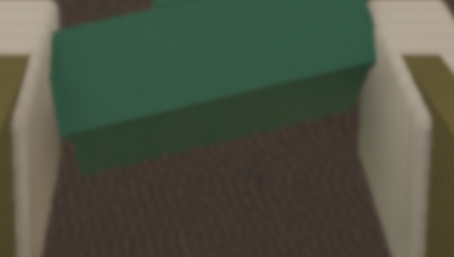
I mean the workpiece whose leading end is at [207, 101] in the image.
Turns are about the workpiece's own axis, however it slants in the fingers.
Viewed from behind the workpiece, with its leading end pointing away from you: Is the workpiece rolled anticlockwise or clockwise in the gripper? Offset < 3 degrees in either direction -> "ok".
anticlockwise
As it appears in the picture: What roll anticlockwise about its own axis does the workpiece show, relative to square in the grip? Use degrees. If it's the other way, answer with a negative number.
13.4
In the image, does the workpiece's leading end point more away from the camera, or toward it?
away
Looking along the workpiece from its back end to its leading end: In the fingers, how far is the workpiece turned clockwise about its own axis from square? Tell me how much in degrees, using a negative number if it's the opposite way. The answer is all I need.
-13.4
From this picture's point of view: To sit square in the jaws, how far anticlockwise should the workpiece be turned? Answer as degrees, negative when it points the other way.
-13.4
